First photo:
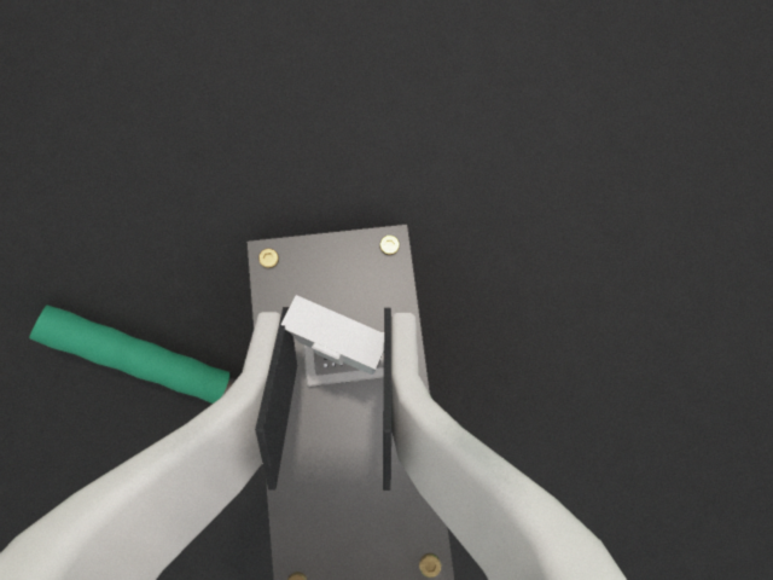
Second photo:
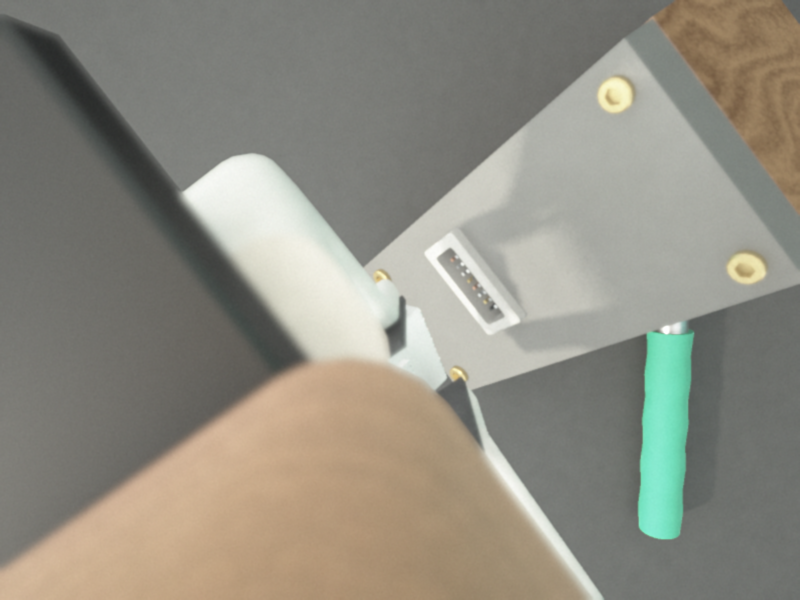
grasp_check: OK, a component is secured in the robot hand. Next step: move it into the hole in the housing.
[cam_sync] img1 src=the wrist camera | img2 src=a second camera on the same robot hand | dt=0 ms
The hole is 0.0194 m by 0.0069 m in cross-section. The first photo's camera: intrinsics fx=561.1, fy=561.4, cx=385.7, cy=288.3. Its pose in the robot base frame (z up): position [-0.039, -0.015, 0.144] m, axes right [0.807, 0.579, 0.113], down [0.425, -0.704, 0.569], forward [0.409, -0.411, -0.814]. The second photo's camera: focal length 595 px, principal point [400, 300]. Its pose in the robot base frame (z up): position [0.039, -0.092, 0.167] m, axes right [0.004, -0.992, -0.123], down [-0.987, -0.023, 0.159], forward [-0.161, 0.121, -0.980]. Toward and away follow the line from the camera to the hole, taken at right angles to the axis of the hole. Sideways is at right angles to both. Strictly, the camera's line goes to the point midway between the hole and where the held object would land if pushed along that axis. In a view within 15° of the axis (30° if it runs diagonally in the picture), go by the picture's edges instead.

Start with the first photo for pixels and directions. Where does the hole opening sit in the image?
[352, 357]

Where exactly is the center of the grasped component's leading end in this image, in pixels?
[340, 345]

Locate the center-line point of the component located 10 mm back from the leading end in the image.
[337, 338]

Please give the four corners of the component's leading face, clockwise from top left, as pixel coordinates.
[309, 316], [384, 349], [373, 376], [296, 341]

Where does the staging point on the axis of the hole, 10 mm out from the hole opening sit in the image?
[351, 354]

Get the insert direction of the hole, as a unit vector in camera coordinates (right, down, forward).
[-0.04, 0.19, 0.98]

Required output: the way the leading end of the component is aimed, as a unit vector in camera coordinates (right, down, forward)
[-0.01, 0.26, 0.97]

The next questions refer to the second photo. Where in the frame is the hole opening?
[469, 286]

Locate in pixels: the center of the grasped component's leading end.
[423, 340]

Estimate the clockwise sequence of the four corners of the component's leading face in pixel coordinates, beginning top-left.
[397, 301], [419, 307], [448, 378], [426, 370]

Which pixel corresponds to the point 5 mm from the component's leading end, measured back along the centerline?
[407, 355]

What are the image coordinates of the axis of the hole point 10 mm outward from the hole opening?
[442, 311]

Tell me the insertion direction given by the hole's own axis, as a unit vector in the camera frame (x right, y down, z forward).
[0.64, -0.54, 0.54]

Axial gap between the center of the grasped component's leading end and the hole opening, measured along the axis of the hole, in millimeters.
17 mm

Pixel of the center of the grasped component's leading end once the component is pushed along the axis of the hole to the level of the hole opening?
[470, 296]

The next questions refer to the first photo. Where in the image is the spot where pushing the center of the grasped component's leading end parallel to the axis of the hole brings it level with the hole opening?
[343, 351]

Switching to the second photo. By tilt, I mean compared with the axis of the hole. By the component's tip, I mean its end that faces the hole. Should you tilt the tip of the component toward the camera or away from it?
away

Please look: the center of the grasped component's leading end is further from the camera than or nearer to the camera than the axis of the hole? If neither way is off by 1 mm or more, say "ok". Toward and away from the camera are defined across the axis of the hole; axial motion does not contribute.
further

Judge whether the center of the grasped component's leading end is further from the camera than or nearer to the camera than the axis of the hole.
further

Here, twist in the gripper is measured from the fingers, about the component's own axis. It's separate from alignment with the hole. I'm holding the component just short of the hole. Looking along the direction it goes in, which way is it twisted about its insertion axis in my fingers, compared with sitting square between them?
Clockwise

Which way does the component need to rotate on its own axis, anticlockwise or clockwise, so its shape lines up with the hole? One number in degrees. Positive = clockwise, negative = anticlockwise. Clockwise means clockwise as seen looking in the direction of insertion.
-31

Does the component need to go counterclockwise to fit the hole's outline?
Yes

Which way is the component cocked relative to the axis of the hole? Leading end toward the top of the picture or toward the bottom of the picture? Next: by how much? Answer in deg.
0°

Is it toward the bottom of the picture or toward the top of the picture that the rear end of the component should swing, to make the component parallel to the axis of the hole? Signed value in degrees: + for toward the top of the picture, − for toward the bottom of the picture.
0

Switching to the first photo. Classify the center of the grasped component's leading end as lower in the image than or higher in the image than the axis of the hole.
higher
